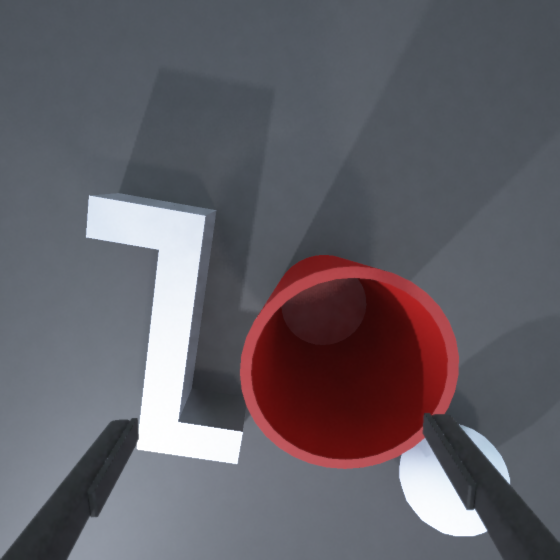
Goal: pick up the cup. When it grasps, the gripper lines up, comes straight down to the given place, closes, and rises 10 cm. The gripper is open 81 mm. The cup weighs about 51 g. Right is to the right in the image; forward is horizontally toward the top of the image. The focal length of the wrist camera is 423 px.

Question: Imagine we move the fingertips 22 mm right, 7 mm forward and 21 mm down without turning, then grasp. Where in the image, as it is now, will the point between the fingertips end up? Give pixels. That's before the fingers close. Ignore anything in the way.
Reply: [345, 370]

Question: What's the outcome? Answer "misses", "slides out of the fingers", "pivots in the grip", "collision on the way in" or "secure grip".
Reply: secure grip

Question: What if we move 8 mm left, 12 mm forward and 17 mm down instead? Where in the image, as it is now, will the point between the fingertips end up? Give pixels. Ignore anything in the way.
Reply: [254, 361]

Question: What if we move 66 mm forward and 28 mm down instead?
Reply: [280, 186]

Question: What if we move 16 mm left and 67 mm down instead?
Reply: [242, 339]

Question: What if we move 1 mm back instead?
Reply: [281, 427]

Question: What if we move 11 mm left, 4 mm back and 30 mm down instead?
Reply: [248, 388]

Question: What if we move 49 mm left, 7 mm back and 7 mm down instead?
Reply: [120, 432]

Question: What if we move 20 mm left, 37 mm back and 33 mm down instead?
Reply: [228, 464]
